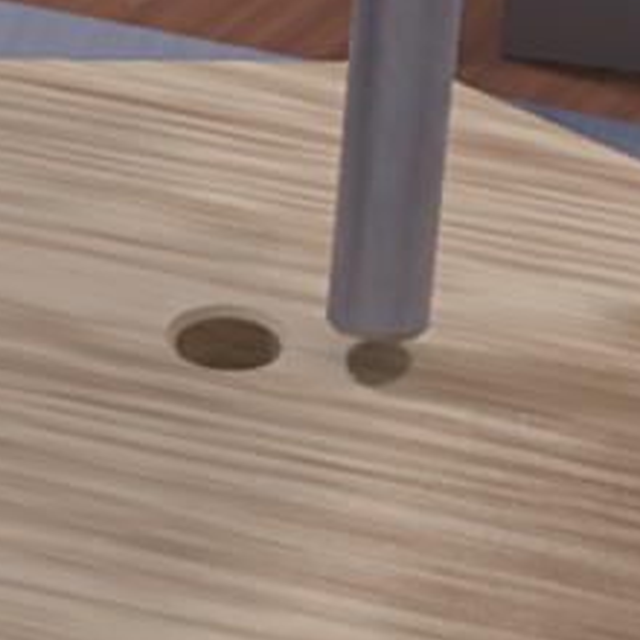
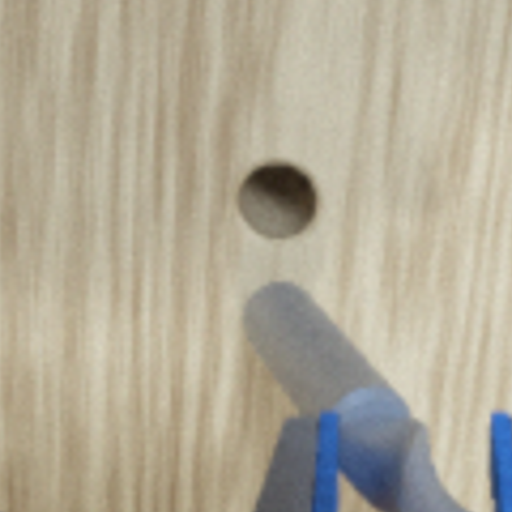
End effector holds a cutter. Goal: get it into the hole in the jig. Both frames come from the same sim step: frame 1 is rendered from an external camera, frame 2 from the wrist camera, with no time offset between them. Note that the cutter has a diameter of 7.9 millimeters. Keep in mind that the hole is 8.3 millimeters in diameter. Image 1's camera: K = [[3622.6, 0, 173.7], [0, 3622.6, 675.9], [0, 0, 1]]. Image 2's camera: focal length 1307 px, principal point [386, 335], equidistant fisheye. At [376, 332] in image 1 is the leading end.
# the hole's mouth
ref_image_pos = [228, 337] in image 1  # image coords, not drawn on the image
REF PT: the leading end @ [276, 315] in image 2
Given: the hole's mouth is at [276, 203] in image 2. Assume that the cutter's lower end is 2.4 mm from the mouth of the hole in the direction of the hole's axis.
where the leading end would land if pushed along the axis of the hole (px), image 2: [278, 306]
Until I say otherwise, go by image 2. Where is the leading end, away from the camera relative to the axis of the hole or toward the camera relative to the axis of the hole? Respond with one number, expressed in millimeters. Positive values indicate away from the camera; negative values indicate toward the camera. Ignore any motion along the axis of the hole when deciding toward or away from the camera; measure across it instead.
11
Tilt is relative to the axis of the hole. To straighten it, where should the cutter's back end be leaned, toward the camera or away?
It should be leaned away from the camera.
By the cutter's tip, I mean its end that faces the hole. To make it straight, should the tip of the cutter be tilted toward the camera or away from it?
The tip should be tilted 7° toward the camera.
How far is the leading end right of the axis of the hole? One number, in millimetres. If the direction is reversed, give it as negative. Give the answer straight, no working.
3
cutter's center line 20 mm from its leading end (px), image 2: [334, 387]
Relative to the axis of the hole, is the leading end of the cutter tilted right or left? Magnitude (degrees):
19 degrees left
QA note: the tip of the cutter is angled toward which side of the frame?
Left
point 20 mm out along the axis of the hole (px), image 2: [258, 271]
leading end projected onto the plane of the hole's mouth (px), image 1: [374, 359]
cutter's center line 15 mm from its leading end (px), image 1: [394, 135]
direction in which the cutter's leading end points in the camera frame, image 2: [-0.34, -0.34, 0.88]
